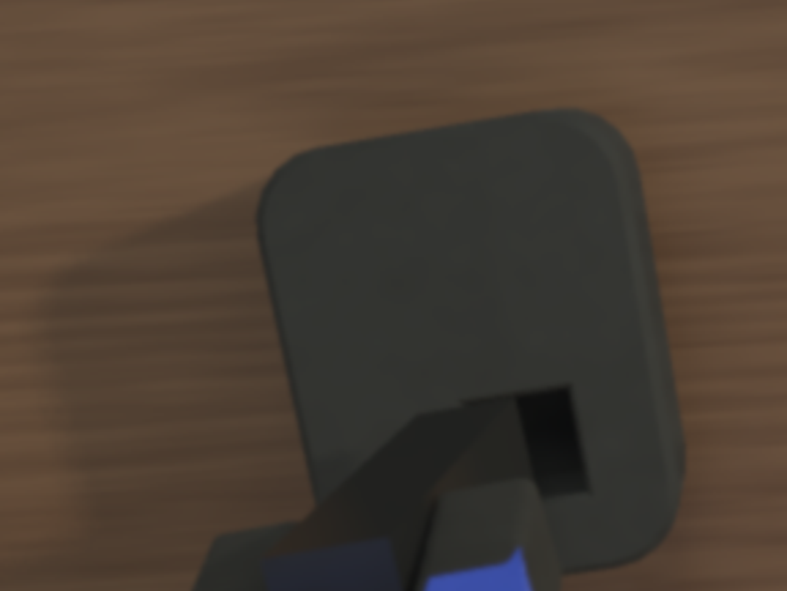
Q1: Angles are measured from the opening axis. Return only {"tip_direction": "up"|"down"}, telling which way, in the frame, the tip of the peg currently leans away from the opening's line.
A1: {"tip_direction": "up"}

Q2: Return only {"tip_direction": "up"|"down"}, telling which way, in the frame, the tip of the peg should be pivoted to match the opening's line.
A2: {"tip_direction": "down"}

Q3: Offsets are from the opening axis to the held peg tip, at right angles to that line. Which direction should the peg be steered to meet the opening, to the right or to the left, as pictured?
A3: It should be steered to the right.

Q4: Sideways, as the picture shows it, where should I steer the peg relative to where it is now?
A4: Further right

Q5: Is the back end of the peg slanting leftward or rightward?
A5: It slants leftward.

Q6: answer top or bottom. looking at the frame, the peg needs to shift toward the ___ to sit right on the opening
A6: bottom

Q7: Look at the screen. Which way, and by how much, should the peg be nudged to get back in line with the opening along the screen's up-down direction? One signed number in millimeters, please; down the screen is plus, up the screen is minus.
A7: +1.5 mm
